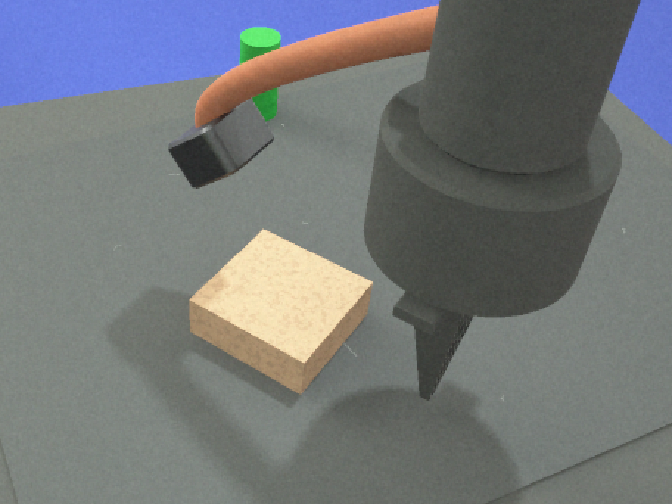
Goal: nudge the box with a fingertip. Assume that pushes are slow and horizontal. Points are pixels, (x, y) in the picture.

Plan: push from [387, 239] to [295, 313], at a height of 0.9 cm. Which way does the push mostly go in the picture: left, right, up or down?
left

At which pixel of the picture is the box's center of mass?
[281, 307]

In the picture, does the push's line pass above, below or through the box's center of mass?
Below it

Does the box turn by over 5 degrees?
Yes
